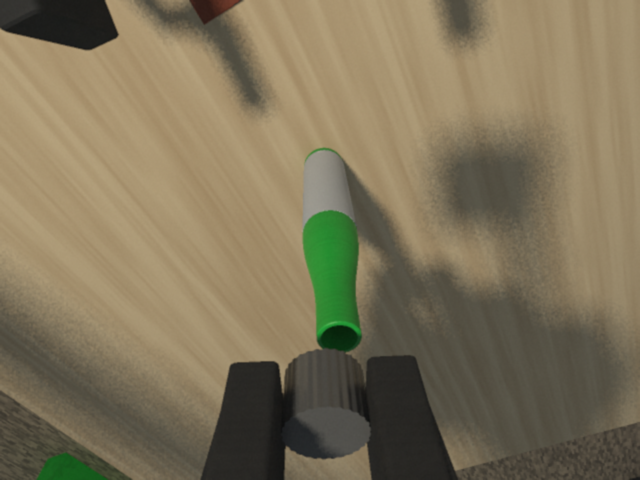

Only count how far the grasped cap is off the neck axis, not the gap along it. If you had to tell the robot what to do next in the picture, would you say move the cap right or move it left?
I'd say move it right.

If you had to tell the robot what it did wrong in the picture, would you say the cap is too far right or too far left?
I'd say it's too far left.

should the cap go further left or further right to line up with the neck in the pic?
further right
